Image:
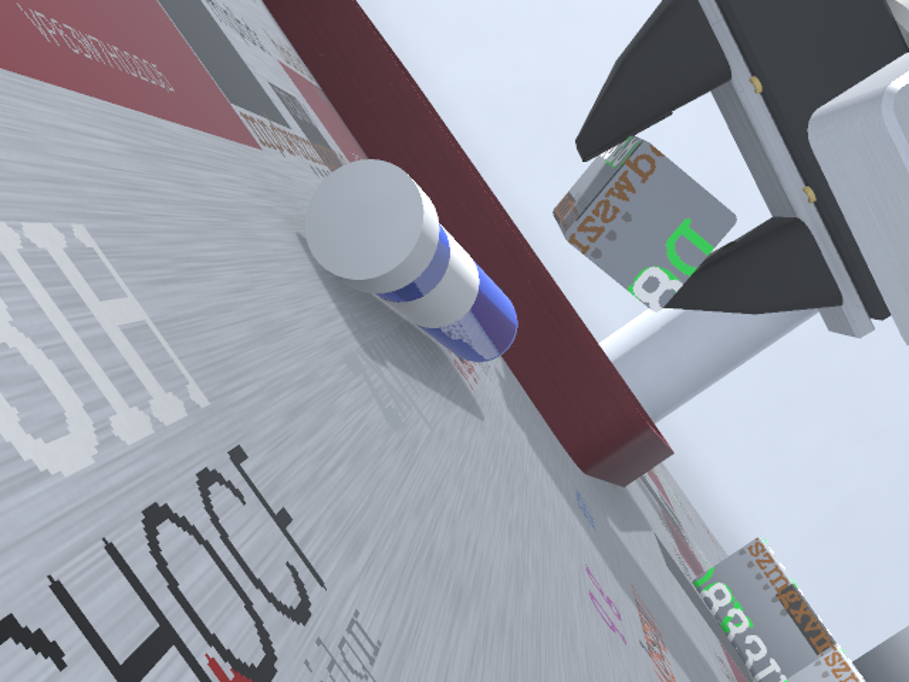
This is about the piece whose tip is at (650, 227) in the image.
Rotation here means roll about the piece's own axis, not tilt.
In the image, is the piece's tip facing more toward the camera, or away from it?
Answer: toward
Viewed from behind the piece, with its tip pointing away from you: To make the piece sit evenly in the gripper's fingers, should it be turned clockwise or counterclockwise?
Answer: counterclockwise
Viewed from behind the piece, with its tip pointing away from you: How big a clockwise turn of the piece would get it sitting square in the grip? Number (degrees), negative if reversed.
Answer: -23
